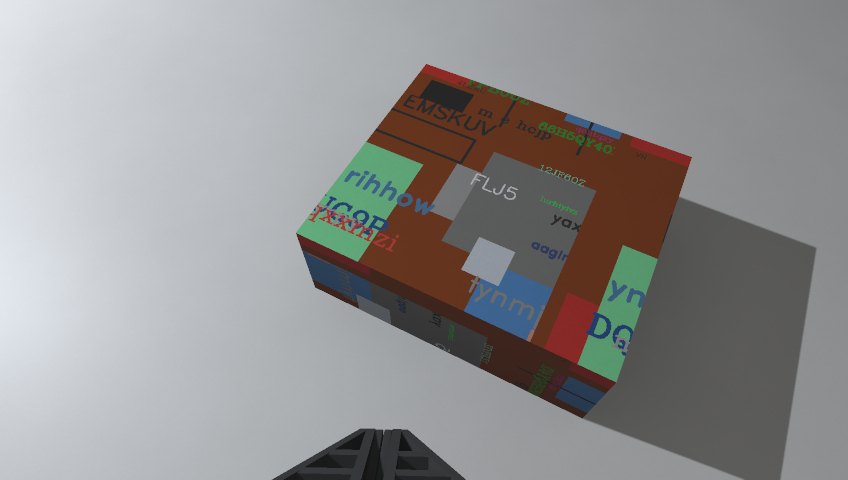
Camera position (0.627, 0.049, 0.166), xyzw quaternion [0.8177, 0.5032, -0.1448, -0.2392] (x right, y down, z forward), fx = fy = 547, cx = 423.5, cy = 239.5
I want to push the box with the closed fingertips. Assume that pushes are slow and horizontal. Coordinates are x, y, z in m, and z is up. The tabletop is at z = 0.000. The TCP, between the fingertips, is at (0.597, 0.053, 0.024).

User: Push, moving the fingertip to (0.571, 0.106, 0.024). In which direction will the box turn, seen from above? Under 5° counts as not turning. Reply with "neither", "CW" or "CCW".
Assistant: CCW
